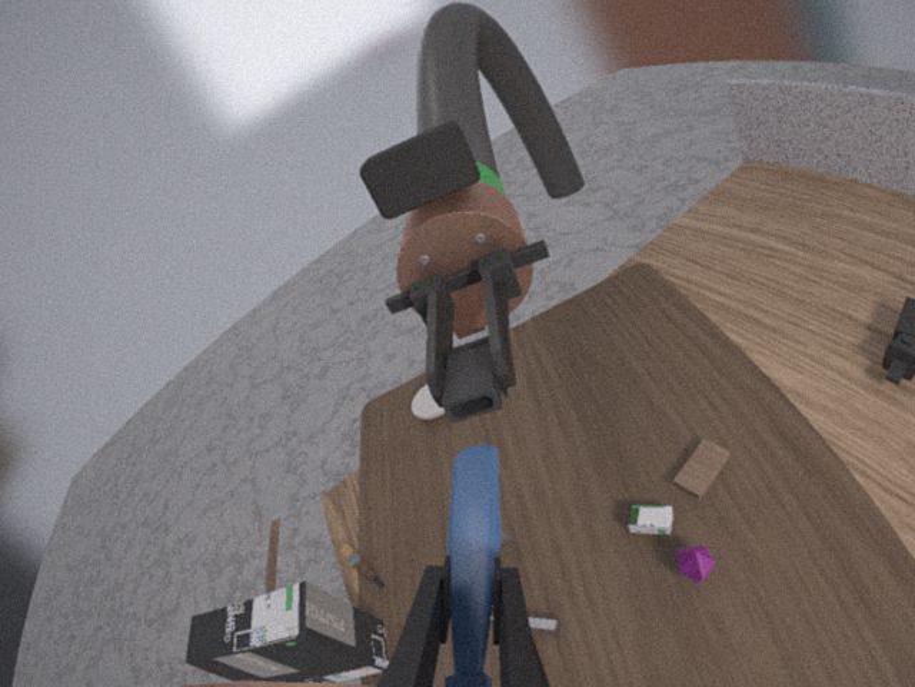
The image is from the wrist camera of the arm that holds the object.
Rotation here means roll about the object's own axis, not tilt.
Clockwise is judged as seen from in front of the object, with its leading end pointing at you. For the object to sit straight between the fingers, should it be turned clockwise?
No
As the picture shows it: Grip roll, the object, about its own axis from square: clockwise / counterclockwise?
Counterclockwise
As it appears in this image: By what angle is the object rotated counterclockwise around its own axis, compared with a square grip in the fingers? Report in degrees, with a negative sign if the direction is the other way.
20
